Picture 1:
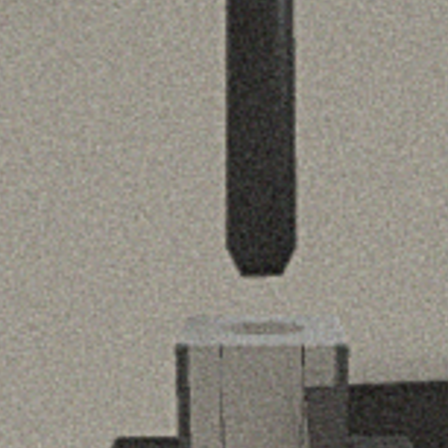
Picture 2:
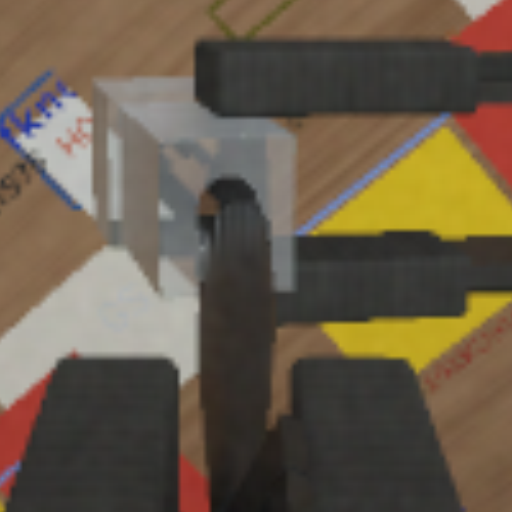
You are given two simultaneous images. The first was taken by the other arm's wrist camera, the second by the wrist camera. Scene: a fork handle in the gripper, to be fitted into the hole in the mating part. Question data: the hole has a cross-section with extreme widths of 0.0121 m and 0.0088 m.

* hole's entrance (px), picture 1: [262, 327]
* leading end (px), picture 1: [261, 275]
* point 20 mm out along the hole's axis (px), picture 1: [262, 189]
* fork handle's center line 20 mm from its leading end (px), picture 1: [260, 140]
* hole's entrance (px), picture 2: [228, 217]
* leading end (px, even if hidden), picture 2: [236, 230]
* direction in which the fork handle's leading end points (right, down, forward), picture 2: [-0.01, -0.40, 0.92]
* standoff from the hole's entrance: 7.5 mm
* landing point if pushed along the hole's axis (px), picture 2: [223, 218]
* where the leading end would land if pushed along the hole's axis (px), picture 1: [261, 326]
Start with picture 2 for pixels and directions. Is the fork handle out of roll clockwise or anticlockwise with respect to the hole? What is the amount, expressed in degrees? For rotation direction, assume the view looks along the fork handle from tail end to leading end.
27 degrees clockwise
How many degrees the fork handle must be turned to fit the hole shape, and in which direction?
27° counterclockwise
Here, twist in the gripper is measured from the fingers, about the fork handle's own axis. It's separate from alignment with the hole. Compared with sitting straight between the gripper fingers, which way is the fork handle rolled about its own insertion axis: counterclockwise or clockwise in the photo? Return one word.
clockwise
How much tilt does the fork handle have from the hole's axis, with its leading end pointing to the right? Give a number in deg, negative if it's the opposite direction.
13
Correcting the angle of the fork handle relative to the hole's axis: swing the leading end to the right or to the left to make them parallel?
left
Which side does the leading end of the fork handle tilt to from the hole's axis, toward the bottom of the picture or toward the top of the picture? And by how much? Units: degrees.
0 degrees
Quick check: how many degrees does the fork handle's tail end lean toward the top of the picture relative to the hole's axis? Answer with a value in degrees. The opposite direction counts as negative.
0
